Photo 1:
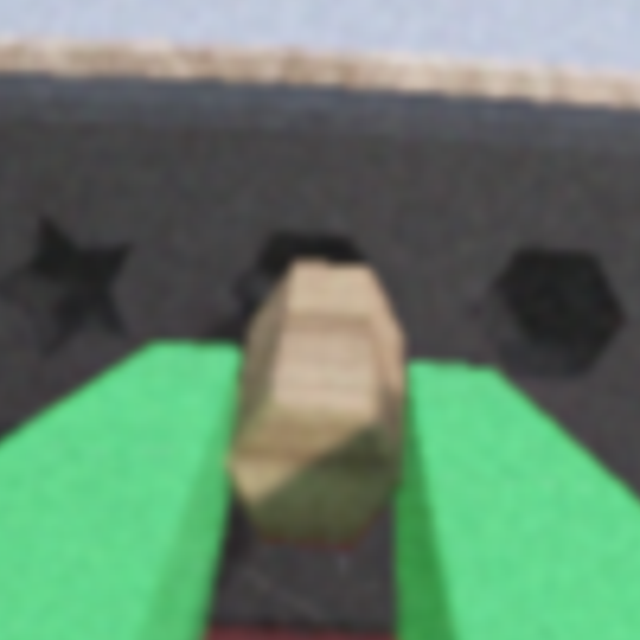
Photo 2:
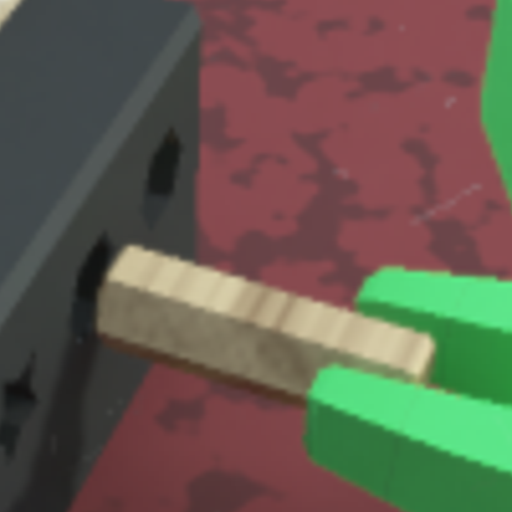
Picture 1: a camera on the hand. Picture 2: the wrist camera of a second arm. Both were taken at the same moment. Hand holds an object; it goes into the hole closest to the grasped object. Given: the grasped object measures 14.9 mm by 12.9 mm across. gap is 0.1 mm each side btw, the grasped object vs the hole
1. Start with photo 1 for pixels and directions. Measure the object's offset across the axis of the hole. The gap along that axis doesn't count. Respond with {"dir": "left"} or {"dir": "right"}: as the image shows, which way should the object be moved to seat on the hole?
{"dir": "left"}
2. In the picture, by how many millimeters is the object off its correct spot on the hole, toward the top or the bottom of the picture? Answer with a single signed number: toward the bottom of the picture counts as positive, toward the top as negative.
+2 mm
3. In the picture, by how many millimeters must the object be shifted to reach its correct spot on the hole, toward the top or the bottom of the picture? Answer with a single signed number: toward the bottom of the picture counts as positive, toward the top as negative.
-2 mm
